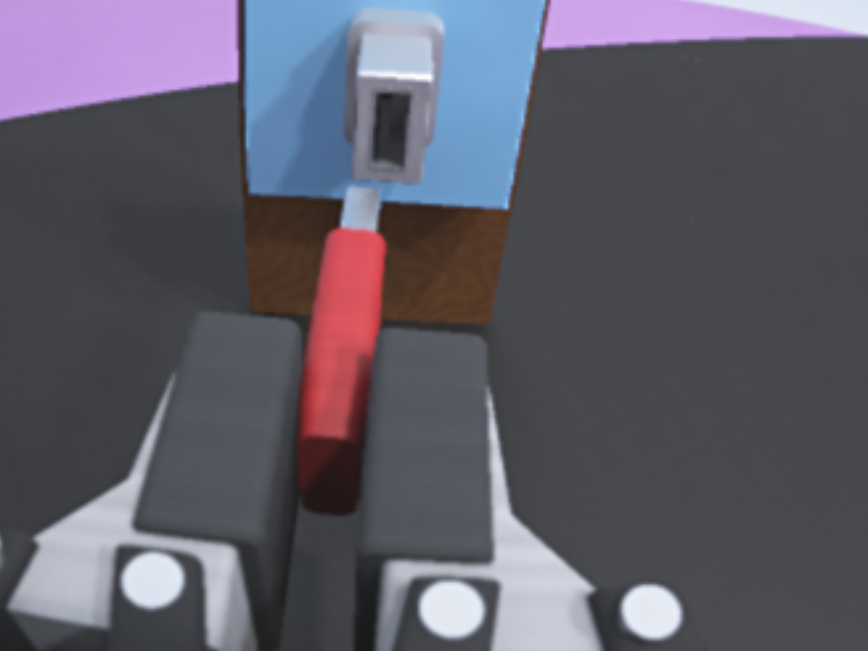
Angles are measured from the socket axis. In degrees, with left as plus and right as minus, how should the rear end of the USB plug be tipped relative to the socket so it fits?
-3°
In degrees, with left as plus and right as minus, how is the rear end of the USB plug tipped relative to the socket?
+3°
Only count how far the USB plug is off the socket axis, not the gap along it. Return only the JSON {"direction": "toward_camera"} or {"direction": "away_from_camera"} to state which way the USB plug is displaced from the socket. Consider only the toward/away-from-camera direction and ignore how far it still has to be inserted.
{"direction": "away_from_camera"}
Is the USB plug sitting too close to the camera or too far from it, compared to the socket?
Too far
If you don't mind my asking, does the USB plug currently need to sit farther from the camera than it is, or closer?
closer
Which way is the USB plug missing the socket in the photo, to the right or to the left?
It's missing it to the left.
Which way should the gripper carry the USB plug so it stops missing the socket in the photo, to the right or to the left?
It should carry it to the right.
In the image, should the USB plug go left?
No
